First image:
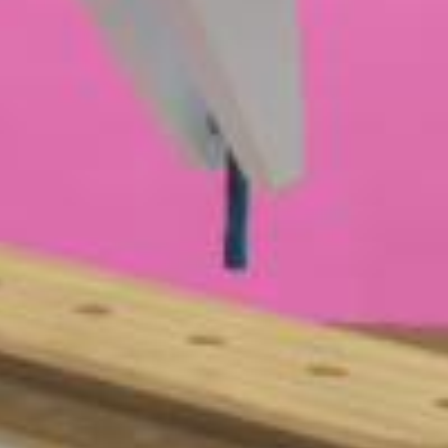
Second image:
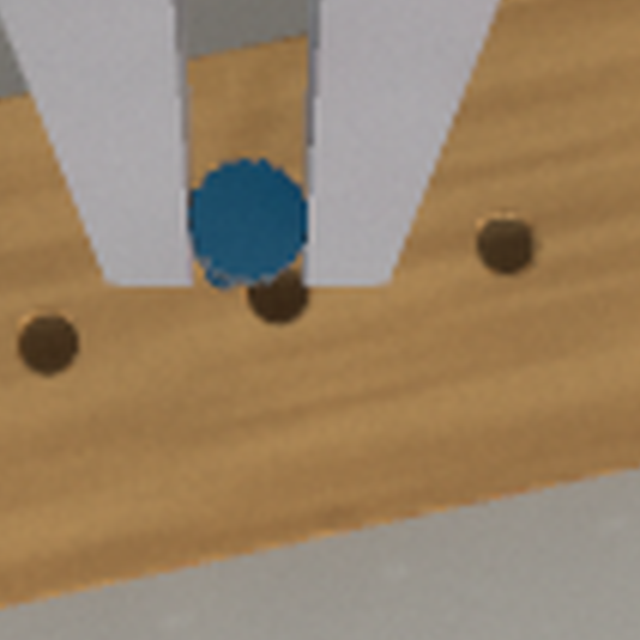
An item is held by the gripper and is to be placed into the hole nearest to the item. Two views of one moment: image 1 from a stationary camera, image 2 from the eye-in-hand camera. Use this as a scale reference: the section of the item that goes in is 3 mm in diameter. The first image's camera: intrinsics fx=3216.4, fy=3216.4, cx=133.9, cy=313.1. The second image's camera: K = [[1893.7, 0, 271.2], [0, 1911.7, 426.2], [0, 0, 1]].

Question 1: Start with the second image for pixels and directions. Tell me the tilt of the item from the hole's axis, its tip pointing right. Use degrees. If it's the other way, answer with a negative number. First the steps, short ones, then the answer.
Tip at (224, 268)
10 mm back along its center line: (236, 244)
If it were straight, that would be at (225, 244)
The difference has a component of 11.2 px right
At about 15.9 px/mm, that's 11.2 / 15.9 = 0.7 mm
Its top leans asin(0.7 / 10) = 4° that way, so its tip points left
So: -4
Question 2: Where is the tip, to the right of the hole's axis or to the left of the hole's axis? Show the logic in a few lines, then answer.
Tip at (224, 268), hole at (278, 292)
Gap along the axis ≈ 9.8 mm
Pushed straight in, it lands at (223, 288)
Its miss has a component of 55.0 px left
Scale that way ≈ 13.63 px/mm
Offset = 55.0 / 13.63 = 4.0 mm
So: left
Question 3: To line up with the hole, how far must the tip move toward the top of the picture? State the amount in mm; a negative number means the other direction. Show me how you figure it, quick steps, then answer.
Tip at (224, 268), hole at (278, 292)
Gap along the axis ≈ 9.8 mm
Pushed straight in, it lands at (223, 288)
Its miss has a component of 4.0 px toward the top of the picture
Scale that way ≈ 13.66 px/mm
Offset = 4.0 / 13.66 = 0.3 mm
So: -0.3
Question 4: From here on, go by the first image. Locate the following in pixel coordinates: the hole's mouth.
(206, 339)
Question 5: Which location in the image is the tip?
(234, 268)
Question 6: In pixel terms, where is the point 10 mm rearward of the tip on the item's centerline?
(237, 184)
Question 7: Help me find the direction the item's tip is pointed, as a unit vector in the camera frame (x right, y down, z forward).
[-0.03, 0.98, 0.20]
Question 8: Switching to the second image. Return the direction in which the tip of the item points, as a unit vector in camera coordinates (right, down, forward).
[-0.10, 0.07, 0.99]
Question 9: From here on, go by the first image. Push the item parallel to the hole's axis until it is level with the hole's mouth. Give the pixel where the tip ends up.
(227, 348)
